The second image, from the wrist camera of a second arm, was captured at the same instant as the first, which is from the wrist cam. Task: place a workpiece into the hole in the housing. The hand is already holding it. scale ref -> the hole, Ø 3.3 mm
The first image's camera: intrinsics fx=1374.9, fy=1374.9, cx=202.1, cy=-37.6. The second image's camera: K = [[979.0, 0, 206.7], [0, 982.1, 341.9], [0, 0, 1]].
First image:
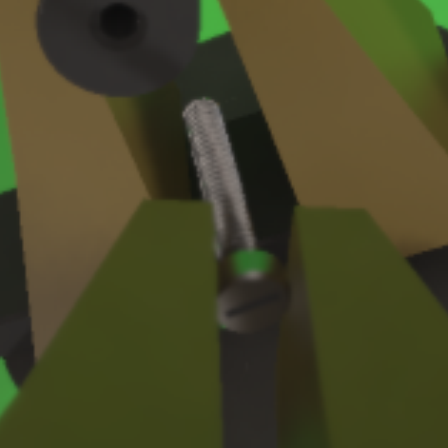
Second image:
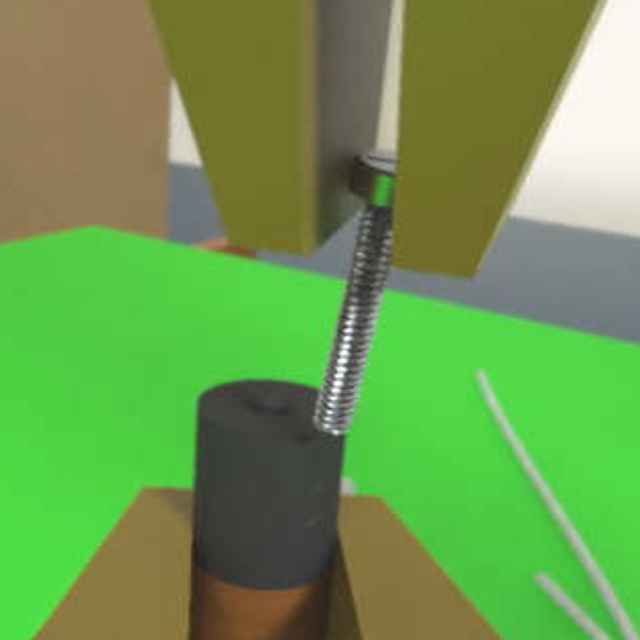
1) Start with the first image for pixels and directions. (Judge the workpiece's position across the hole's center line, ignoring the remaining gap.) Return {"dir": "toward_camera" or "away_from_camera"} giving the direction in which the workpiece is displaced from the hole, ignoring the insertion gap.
{"dir": "away_from_camera"}

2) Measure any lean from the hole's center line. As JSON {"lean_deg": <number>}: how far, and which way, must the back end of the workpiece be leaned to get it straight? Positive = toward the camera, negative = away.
{"lean_deg": 6.9}

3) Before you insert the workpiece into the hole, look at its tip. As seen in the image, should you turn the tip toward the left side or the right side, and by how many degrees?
The right side, 9.2 degrees

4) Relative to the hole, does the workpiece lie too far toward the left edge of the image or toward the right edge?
It lies too far toward the right edge.

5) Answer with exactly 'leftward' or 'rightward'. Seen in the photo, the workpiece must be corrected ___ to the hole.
leftward
